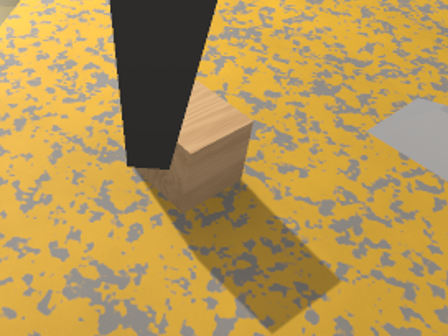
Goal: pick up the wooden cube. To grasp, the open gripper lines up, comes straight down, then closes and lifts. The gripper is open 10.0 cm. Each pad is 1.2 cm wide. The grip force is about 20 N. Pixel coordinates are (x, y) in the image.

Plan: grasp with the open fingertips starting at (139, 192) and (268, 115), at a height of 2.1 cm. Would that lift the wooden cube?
Yes.
